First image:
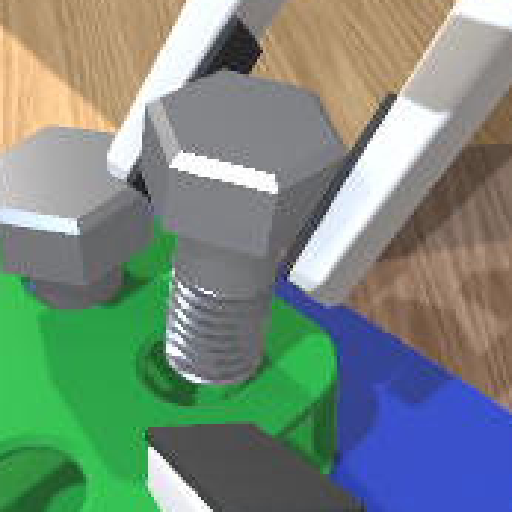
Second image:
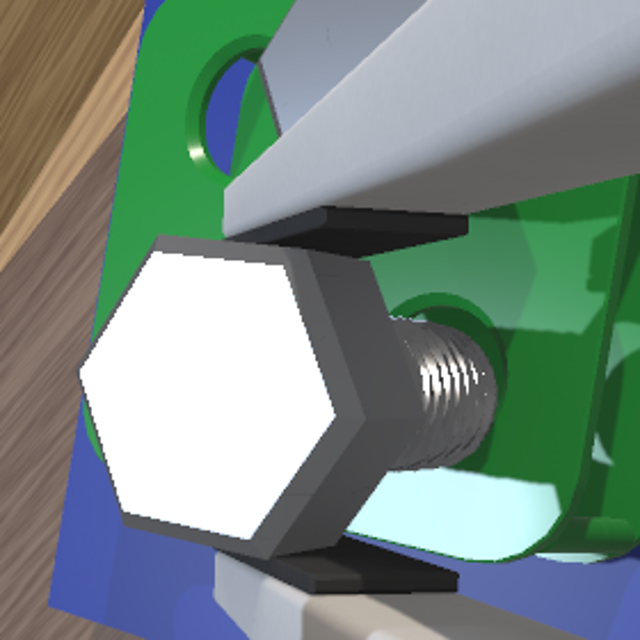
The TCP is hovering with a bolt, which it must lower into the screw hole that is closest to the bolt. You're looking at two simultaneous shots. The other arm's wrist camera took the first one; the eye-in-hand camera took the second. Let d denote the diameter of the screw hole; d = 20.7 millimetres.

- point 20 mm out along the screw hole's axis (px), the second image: (347, 362)
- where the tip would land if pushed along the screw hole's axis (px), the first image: (211, 360)
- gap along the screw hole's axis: 2 mm
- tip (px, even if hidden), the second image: (432, 395)
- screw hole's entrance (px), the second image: (430, 378)
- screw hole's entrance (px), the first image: (195, 360)

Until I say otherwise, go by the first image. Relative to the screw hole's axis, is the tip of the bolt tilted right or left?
left

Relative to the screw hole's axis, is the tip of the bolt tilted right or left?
left

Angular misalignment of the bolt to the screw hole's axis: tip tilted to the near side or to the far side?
near side

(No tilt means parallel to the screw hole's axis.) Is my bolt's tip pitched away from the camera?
No.
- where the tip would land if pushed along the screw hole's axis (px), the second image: (441, 396)
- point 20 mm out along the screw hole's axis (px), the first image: (191, 287)
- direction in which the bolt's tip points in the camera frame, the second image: [0.52, 0.00, 0.85]
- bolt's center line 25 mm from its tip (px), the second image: (344, 394)

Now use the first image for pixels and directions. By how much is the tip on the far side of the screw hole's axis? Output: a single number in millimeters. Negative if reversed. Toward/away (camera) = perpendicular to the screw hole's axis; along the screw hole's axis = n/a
0
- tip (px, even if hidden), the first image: (211, 351)
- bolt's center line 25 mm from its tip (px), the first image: (226, 255)
